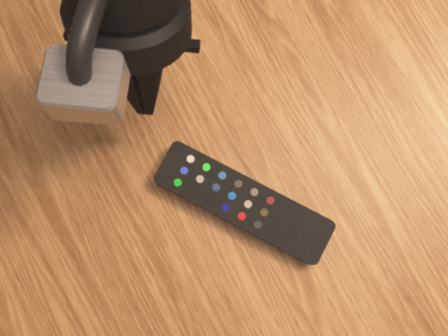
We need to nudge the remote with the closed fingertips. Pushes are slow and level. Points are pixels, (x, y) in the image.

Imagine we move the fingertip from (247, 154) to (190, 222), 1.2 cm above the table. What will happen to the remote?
It slides, and turns counterclockwise by about 40° (seen from above).
